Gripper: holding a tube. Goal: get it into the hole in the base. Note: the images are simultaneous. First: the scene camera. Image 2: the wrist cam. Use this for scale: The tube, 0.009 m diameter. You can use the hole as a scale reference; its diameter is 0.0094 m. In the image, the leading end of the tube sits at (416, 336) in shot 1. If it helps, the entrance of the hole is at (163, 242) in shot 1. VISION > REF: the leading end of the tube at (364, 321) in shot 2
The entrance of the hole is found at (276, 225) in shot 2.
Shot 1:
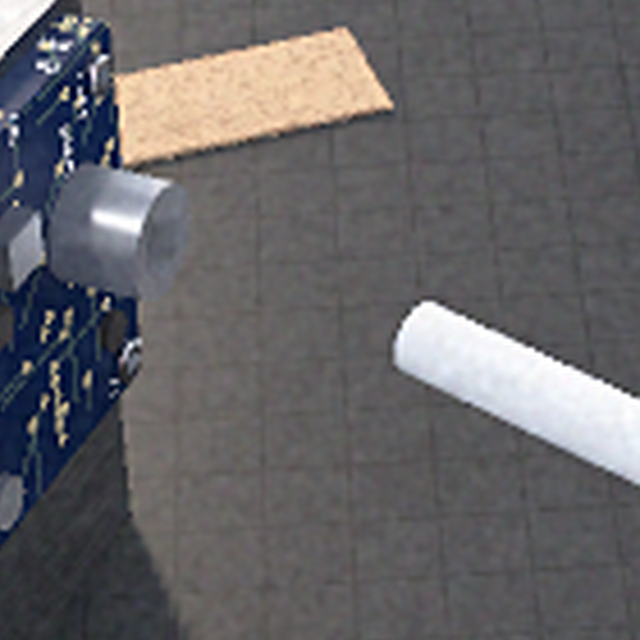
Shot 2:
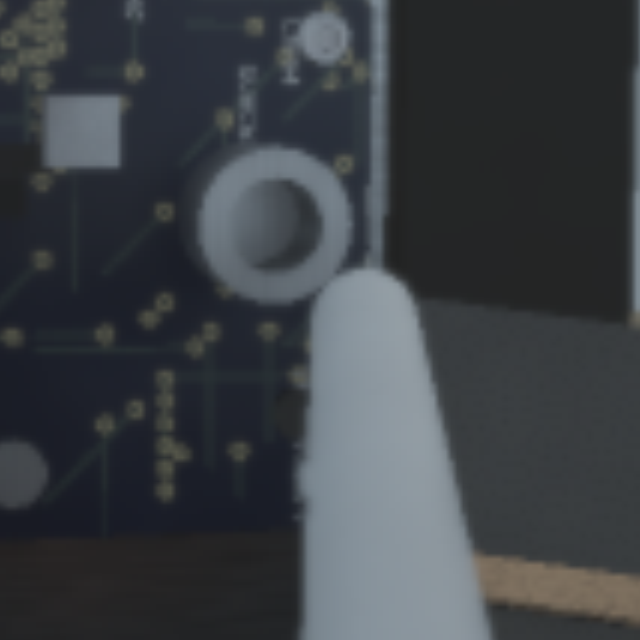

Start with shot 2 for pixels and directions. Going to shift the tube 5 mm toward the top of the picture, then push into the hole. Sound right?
No. Swing the tube's tail end 13 degrees to the right and 2 degrees toward the top of the picture, pivoting on its leading end. Then make that move, and slide it straight in.
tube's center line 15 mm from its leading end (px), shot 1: (516, 384)
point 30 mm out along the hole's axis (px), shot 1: (381, 295)
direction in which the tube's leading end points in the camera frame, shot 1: [-0.81, -0.31, 0.50]
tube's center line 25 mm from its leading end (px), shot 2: (369, 372)
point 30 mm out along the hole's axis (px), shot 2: (347, 253)
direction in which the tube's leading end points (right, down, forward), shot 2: [0.00, -0.19, 0.98]
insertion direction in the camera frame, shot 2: [-0.22, -0.15, 0.96]
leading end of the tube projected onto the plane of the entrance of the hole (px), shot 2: (280, 281)
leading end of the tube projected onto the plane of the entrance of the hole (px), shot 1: (167, 275)
